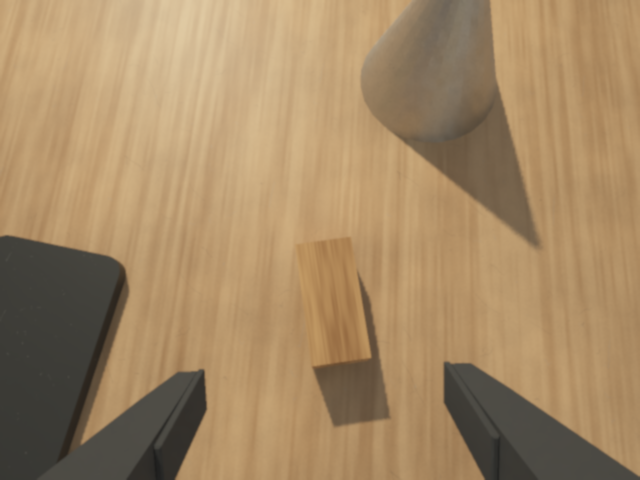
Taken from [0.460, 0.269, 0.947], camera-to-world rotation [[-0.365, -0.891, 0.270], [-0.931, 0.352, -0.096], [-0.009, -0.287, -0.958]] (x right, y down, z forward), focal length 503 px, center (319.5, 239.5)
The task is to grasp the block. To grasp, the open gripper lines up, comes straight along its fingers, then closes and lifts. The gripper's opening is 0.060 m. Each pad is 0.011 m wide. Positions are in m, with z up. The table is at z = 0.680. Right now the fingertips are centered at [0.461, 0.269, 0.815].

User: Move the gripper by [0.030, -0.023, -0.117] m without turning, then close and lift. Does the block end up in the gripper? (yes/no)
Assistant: yes

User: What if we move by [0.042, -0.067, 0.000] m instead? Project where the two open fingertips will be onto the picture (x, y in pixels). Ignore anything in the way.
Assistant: [382, 158] and [590, 151]

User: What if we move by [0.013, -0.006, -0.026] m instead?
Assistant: [230, 340] and [423, 334]

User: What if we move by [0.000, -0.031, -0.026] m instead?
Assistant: [319, 351] and [513, 345]
